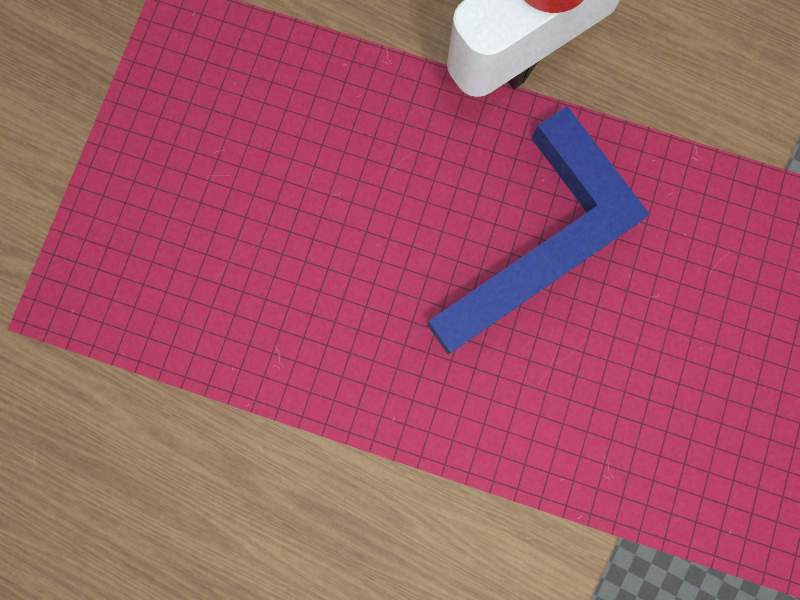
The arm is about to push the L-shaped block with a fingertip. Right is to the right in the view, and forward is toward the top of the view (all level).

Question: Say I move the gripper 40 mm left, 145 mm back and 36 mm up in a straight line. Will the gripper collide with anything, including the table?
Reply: No.
